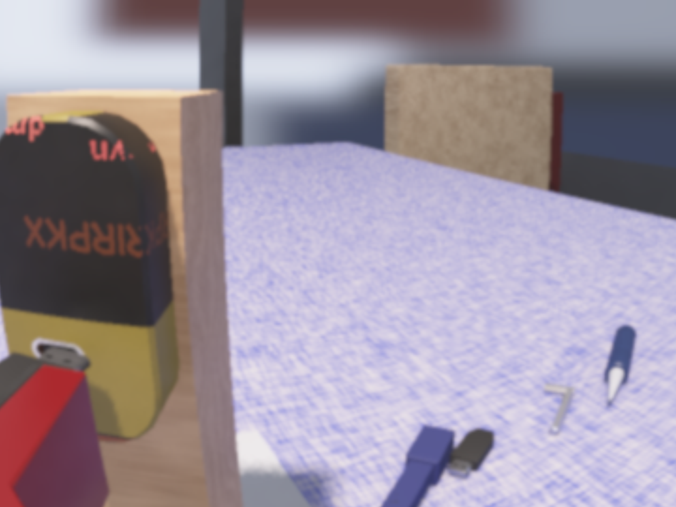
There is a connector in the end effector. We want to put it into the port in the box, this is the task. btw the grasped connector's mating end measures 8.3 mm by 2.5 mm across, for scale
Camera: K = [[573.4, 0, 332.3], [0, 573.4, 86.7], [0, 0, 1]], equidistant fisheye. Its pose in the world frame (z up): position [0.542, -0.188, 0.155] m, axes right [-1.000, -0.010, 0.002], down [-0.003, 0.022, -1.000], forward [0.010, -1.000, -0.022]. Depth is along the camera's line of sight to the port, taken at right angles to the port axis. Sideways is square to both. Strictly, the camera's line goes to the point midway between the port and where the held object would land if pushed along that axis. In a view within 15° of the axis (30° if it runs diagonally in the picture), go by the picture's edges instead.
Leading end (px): [70, 356]
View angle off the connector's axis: 46 degrees
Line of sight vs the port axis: 39 degrees
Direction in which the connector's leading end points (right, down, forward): [0.16, -0.03, 0.99]
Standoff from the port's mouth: 2.4 mm
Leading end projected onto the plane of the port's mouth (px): [76, 350]
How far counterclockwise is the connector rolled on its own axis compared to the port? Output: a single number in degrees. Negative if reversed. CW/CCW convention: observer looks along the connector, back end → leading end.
0
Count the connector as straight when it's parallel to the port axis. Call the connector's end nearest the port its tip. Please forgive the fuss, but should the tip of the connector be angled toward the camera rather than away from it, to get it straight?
No
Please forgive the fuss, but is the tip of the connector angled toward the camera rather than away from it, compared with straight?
Yes
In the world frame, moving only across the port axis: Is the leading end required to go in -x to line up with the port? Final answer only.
No
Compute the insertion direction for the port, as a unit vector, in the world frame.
[0.00, -1.00, 0.00]
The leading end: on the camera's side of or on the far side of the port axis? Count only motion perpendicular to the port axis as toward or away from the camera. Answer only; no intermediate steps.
Camera's side
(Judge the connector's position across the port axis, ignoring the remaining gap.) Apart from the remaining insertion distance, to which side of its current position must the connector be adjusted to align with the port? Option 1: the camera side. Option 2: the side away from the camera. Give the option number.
2
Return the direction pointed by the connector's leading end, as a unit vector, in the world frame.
[-0.15, -0.99, 0.01]
